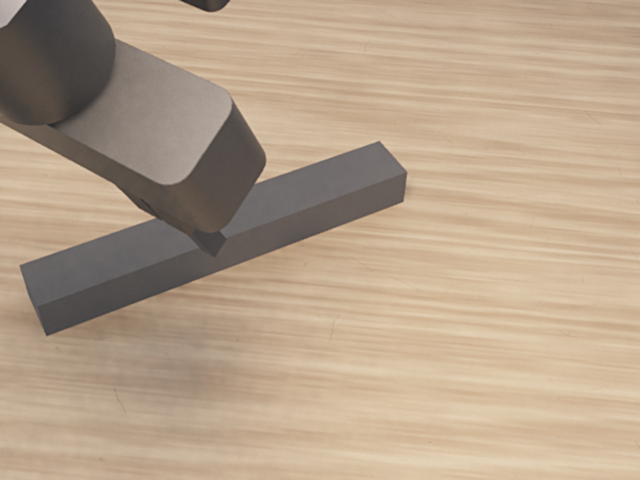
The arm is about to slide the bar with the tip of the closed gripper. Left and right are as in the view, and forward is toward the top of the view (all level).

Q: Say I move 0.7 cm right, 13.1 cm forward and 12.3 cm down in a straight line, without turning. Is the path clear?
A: No.
